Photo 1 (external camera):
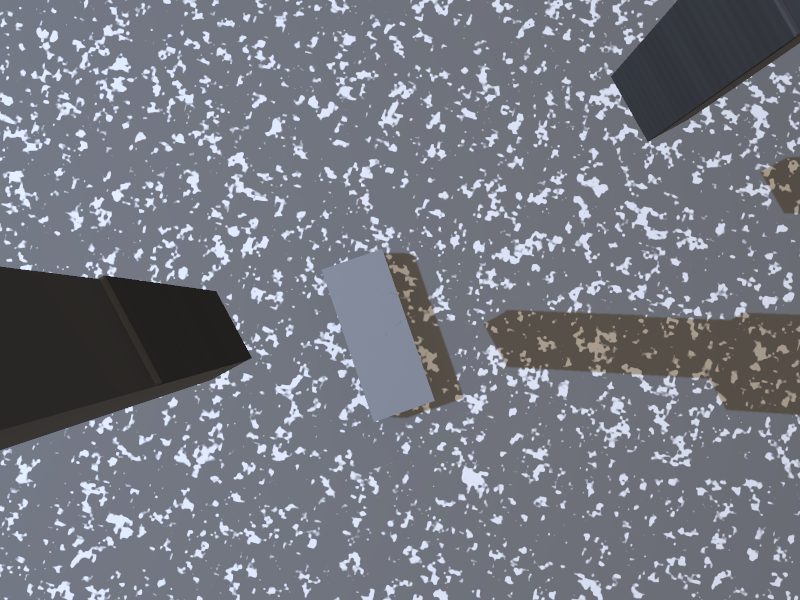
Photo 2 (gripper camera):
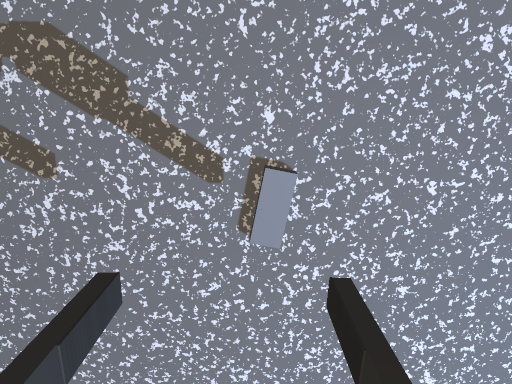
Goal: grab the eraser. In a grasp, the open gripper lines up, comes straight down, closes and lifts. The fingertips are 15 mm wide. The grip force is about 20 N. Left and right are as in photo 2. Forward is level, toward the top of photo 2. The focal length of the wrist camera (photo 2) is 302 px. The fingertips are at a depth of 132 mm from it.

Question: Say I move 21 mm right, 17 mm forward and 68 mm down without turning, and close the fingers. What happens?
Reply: It's held firmly, and lifts cleanly.

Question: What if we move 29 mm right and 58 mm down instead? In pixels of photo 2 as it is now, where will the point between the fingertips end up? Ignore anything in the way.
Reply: (279, 236)
